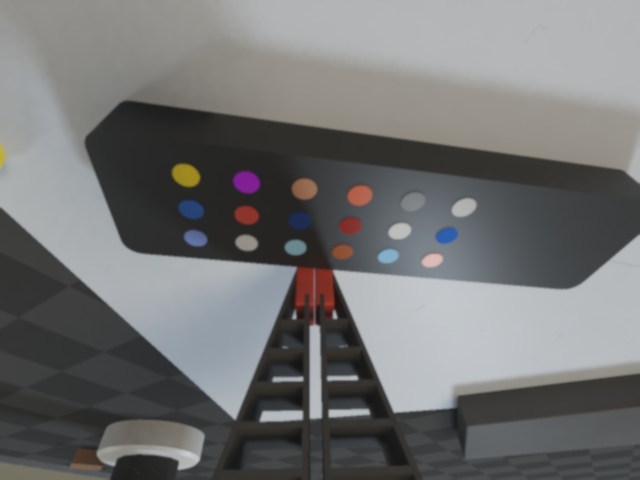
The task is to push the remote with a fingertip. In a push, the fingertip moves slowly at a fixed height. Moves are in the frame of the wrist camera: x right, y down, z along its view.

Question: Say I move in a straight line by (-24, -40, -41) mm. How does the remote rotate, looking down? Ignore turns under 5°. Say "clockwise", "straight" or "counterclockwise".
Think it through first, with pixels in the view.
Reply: The push goes from (314, 266) to (226, 134).
In the view, it goes mostly up.
The center of mass is at (383, 211). Projected to the push's height, it's at (382, 207).
The push's line passes left of the center of mass.
Pushing up, left of the center of mass, turns it clockwise.
Answer: clockwise

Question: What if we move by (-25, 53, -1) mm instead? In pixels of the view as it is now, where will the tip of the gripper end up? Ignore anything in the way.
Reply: (252, 397)
